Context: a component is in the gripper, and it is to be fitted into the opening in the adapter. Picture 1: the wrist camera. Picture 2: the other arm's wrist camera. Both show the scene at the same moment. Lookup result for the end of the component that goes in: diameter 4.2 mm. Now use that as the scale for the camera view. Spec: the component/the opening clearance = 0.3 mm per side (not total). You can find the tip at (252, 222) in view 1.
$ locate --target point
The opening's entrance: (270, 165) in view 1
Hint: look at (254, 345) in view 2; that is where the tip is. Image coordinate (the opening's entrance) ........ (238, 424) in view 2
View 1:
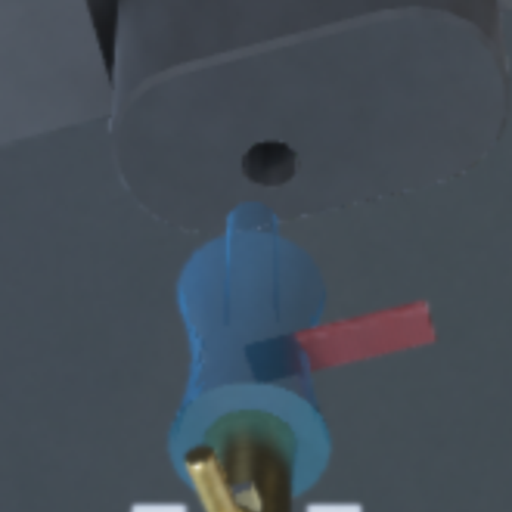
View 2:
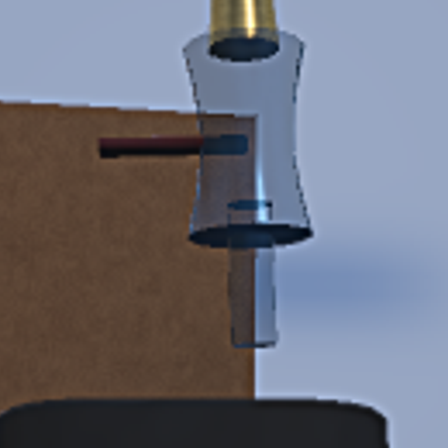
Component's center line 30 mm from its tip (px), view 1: (249, 462)
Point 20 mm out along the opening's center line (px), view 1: (274, 334)
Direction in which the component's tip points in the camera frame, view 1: [-0.02, -0.75, 0.66]
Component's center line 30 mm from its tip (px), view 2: (243, 32)
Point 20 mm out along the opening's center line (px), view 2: (236, 213)
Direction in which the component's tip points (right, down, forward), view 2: [0.03, 0.97, -0.23]
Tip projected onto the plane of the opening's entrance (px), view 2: (255, 423)
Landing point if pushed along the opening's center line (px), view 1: (252, 165)
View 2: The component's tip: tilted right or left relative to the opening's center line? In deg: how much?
Right, 1.3 degrees
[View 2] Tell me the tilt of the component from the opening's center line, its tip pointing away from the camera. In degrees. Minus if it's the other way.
7.7
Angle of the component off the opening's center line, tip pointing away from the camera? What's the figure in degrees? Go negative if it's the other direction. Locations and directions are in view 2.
7.7
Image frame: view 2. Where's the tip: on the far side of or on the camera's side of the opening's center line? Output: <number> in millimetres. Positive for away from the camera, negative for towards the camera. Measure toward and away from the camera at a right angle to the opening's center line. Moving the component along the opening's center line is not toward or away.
-0.4
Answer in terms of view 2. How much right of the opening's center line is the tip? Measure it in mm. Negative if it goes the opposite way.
1.5
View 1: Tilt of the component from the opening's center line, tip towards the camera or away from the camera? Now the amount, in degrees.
Away, 7.8 degrees
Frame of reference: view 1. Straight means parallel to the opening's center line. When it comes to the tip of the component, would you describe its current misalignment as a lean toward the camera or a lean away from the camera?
Away
